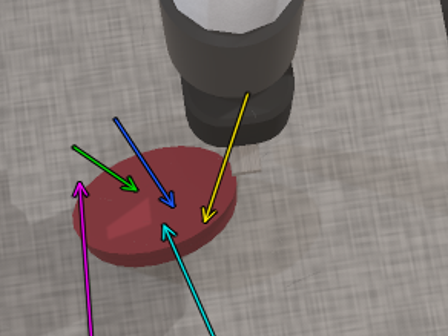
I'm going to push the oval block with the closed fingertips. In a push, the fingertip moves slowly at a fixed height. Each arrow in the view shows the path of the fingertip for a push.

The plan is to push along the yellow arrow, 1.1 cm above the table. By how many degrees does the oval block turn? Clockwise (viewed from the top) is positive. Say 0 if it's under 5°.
31

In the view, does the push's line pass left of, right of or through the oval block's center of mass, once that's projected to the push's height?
Right of it

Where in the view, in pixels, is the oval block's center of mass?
[157, 208]

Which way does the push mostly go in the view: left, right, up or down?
down

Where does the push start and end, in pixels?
From [247, 93] to [205, 221]
